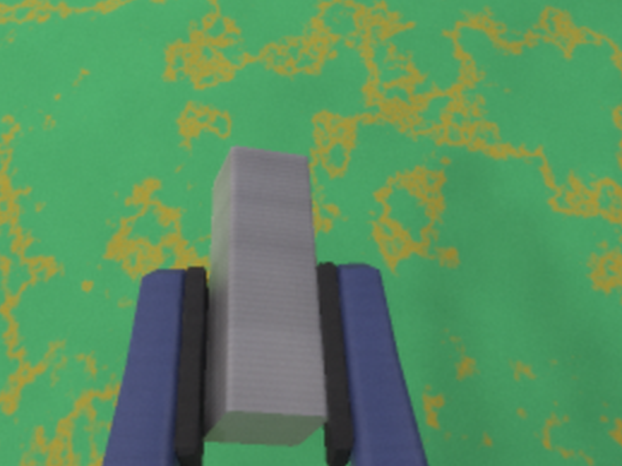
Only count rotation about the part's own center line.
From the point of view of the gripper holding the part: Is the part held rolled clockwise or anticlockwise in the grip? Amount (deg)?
17 deg clockwise
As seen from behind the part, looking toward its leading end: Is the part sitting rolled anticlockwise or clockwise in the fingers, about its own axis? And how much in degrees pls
17 deg clockwise
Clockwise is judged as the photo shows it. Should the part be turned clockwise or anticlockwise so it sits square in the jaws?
Anticlockwise
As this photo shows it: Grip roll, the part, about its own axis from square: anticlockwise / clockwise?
Clockwise
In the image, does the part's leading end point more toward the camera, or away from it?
Away
